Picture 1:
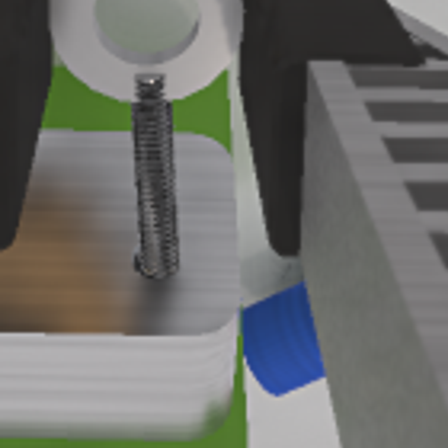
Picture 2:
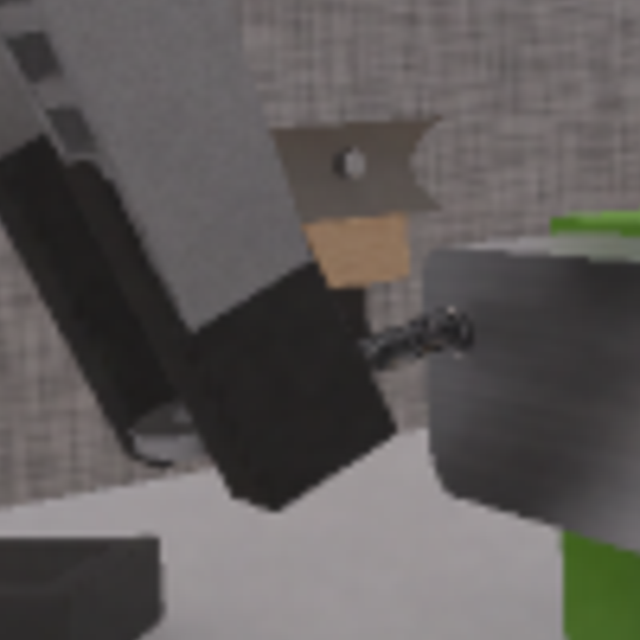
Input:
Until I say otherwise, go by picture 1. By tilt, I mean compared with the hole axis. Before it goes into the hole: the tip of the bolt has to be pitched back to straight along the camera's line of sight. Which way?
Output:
Away from the lens

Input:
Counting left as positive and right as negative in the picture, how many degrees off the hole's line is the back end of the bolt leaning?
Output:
4°

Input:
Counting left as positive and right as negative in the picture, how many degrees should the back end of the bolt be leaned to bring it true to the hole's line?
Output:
-4°

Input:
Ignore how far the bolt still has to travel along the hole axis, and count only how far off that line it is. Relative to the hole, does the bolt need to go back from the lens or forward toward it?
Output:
Back from the lens, 1.2 mm.

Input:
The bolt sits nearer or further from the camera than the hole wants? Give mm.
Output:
Nearer, 1.2 mm.
